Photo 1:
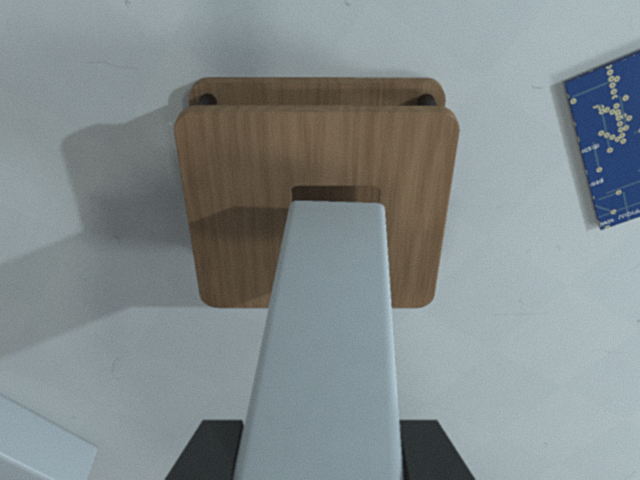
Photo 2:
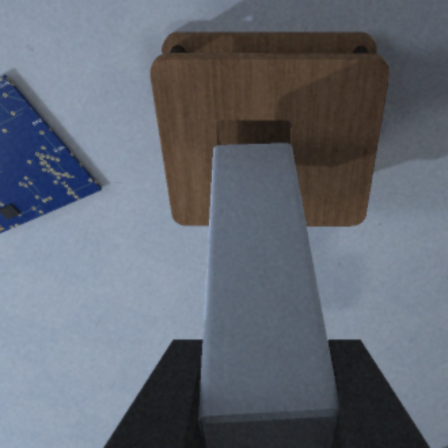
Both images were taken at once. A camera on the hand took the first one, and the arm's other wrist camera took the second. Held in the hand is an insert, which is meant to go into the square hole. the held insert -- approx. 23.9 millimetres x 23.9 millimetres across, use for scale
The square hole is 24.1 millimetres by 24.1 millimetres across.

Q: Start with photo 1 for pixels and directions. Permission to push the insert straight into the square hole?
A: No. Tilt the insert's rear end 3° right and 3° away from the camera, pivoting on its tip. Move the insert 1.7 mm away from the camera. Then guide it straight in.
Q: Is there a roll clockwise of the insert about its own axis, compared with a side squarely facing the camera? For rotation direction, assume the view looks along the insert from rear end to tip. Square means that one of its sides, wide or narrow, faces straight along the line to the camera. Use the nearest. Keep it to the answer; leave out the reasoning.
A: no
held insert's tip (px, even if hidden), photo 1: (336, 240)
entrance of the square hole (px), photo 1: (334, 223)
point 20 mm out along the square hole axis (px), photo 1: (336, 268)
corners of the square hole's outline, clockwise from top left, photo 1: (290, 185), (381, 185), (375, 258), (292, 258)
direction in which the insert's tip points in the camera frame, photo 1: [0.06, -0.55, 0.84]
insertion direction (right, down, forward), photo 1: [0.00, -0.58, 0.81]
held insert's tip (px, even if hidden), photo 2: (253, 174)
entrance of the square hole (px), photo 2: (254, 152)
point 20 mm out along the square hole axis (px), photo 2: (253, 187)
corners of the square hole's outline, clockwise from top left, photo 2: (215, 119), (291, 119), (289, 182), (220, 182)
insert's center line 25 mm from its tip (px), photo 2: (256, 228)
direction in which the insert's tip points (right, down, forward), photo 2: [-0.06, -0.63, 0.77]
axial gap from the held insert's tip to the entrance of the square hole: 10.5 mm
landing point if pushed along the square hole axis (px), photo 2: (254, 156)
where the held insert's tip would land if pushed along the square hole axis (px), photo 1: (335, 218)
